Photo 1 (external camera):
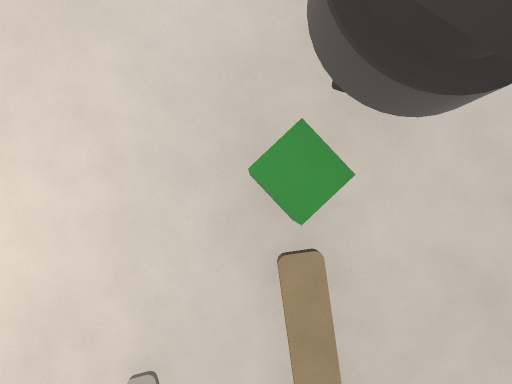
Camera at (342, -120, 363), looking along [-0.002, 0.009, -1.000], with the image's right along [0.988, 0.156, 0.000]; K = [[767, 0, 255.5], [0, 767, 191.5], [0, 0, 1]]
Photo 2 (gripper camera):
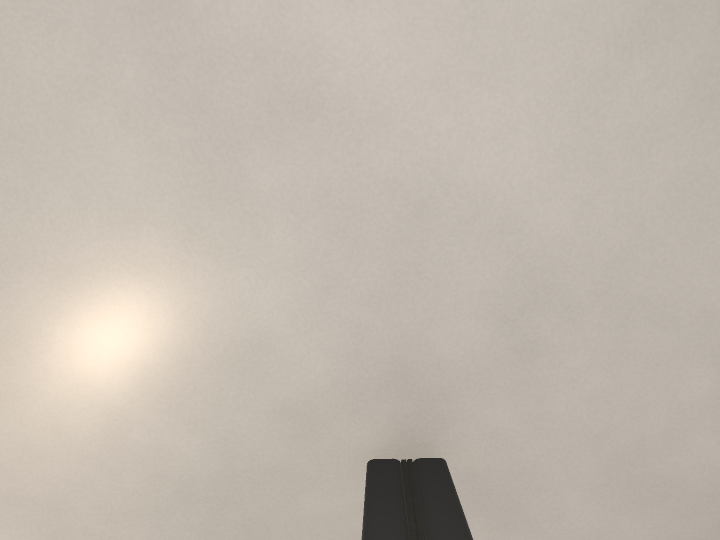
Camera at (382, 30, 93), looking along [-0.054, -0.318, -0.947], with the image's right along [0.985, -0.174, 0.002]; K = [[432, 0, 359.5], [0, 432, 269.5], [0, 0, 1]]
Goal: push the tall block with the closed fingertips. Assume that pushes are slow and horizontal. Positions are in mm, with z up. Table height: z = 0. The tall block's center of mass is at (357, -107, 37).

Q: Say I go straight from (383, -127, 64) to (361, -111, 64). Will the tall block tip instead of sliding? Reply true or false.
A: true
